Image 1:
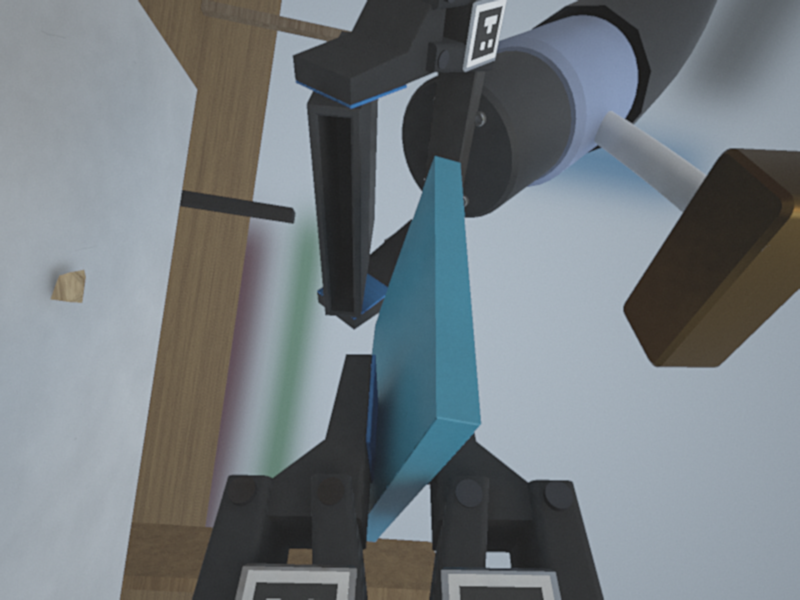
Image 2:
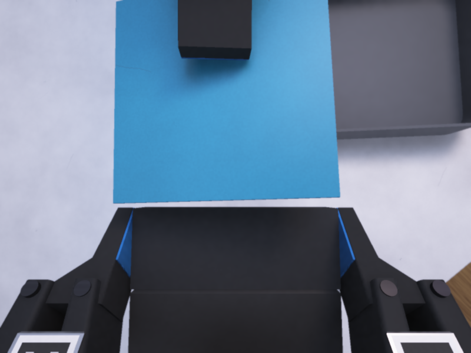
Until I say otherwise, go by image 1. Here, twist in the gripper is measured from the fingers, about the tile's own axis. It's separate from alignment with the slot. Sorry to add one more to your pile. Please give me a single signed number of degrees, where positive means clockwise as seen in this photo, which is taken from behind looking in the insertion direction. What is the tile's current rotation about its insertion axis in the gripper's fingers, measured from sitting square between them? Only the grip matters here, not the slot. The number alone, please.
14

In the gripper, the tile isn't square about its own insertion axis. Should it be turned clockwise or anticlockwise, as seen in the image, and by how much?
anticlockwise, 14°

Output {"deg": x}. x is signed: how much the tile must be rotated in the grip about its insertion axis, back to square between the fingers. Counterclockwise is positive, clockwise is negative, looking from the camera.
{"deg": 14}

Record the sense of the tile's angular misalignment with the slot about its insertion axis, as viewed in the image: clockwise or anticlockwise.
clockwise

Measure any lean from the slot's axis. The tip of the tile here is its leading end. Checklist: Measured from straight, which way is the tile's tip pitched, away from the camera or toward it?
The tip is pitched 2° toward the camera.

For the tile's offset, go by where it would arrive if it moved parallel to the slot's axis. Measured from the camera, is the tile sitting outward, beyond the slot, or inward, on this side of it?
Outward

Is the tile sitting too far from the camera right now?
Yes

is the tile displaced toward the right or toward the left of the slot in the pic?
toward the right
